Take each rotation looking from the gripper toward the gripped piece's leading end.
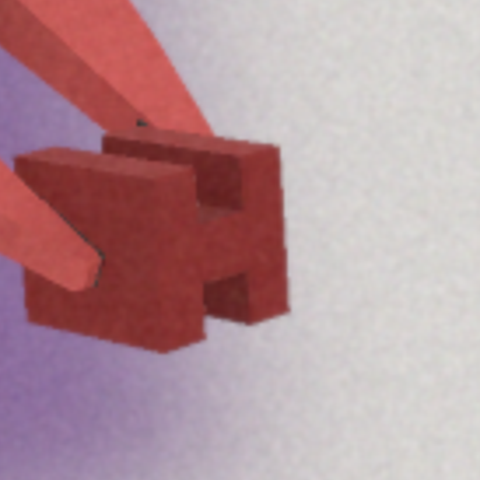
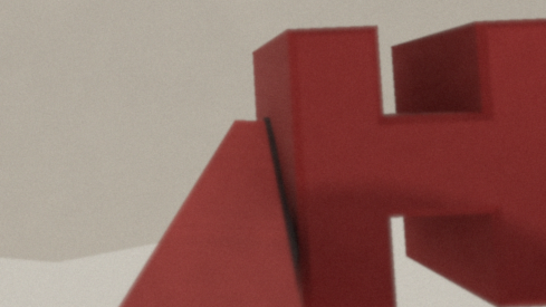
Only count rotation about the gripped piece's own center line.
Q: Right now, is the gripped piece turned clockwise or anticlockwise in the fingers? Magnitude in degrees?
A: Anticlockwise, 4.4°

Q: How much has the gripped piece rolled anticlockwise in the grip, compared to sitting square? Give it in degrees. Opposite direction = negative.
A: 4.4
